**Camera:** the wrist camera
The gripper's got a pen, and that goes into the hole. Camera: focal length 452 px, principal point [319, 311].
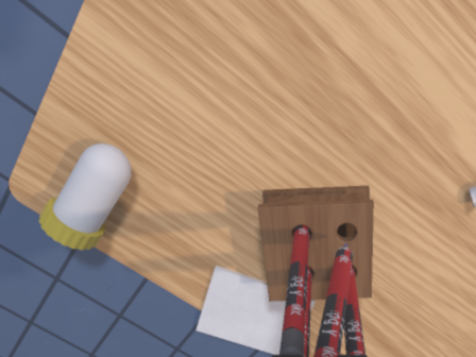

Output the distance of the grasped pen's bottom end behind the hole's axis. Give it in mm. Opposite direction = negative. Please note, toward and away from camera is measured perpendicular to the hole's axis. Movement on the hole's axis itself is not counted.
0.9
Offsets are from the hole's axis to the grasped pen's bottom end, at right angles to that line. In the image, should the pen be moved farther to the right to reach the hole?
Yes
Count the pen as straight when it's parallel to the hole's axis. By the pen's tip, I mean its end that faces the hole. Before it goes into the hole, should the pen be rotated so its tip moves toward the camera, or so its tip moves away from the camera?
It should be rotated so its tip moves toward the camera.
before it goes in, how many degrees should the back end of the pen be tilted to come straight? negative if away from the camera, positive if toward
-4°
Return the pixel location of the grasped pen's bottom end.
[346, 244]
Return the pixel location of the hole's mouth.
[346, 233]
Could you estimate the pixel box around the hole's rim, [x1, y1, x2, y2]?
[336, 223, 356, 242]
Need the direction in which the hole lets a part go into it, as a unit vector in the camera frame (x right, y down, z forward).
[0.00, -0.54, 0.84]
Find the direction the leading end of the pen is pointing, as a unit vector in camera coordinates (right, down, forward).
[0.11, -0.49, 0.86]
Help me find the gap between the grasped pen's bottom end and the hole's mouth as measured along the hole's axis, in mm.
12.0 mm
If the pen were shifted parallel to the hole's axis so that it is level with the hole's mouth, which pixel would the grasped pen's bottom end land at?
[344, 234]
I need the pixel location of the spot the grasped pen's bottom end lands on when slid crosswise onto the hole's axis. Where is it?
[347, 242]
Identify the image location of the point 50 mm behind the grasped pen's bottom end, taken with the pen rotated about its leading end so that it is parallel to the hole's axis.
[352, 295]
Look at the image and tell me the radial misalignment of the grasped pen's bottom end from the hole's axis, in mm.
1.3 mm
